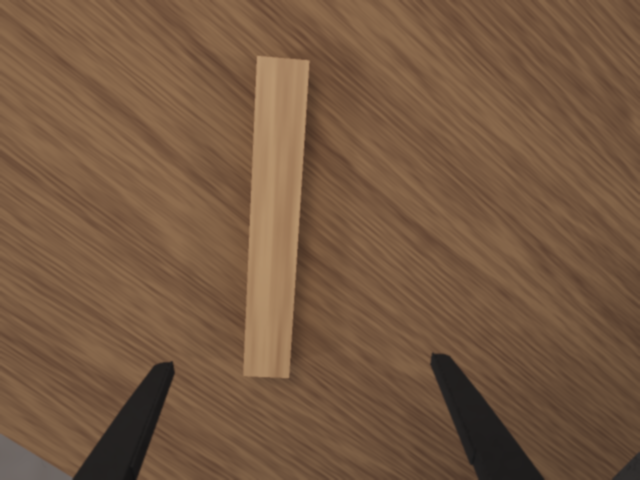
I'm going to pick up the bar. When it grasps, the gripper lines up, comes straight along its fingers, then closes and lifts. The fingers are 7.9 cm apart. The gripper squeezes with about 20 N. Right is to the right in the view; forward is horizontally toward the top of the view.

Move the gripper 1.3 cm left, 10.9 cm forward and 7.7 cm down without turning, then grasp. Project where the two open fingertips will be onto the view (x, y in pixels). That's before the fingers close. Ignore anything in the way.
[177, 46] and [360, 46]

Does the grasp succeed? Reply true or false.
false
